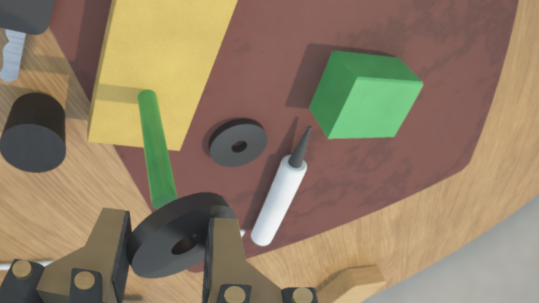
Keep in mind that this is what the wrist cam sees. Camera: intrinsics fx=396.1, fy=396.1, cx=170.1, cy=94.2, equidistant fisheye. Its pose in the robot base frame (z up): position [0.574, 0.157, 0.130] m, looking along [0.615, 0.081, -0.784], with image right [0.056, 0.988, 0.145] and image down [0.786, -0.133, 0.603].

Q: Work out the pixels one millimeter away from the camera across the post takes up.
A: 1.9
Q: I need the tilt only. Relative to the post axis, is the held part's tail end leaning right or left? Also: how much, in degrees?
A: Right, 18°
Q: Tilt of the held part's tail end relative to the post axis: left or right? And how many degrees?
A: Right, 18°
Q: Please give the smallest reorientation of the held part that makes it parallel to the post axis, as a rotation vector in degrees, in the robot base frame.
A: [18, -2, 0]
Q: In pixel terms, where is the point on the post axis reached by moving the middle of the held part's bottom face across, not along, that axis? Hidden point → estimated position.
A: (172, 245)
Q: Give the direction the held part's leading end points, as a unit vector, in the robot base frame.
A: [-0.03, -0.31, -0.95]
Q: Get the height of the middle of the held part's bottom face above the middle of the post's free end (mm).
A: 16.0 mm
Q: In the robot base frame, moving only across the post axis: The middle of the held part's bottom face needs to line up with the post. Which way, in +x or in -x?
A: +x
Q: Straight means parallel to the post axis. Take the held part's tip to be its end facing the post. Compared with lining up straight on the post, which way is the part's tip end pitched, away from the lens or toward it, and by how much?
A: Toward the lens, 3°
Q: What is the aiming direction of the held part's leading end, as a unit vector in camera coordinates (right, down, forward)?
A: [-0.45, -0.56, 0.70]
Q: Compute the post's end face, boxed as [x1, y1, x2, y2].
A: [151, 194, 177, 210]
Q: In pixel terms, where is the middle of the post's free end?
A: (164, 202)
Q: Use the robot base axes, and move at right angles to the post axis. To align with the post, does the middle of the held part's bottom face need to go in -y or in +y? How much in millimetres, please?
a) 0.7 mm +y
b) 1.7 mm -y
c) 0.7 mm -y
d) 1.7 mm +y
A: b
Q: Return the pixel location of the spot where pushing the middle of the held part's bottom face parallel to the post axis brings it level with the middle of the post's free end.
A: (168, 186)
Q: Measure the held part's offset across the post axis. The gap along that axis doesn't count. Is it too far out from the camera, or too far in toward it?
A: Too far in toward the camera, 7.4 mm.
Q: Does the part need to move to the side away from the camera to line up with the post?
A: Yes
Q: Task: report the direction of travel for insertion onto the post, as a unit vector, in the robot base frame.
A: [0.00, 0.00, -1.00]
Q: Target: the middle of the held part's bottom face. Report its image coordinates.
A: (177, 231)
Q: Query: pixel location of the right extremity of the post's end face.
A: (177, 200)
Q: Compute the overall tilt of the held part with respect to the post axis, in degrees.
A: 18°
